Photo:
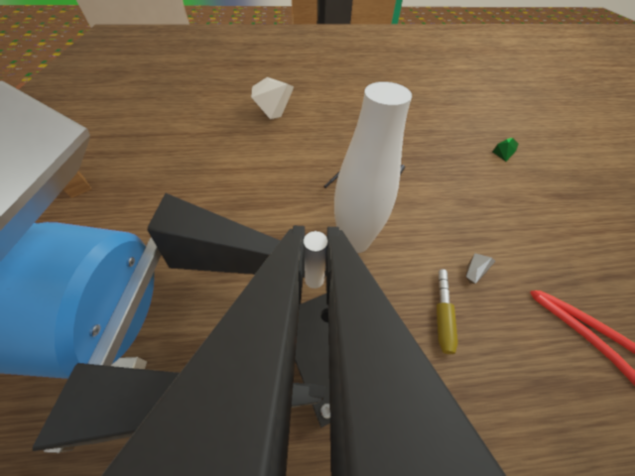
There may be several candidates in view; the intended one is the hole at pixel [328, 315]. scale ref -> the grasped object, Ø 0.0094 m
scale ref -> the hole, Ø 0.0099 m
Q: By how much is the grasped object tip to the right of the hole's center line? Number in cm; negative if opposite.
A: -1.0
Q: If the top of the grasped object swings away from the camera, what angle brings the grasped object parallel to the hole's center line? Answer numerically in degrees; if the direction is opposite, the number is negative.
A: 0.0
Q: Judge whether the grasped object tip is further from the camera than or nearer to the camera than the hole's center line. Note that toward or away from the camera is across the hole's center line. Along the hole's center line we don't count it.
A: nearer
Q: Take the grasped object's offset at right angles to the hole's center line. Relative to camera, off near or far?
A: Near
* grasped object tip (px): (314, 279)
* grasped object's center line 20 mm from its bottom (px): (315, 258)
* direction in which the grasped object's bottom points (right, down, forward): [-0.02, 0.59, 0.80]
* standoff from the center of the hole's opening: 5.0 cm
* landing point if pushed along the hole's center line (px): (313, 315)
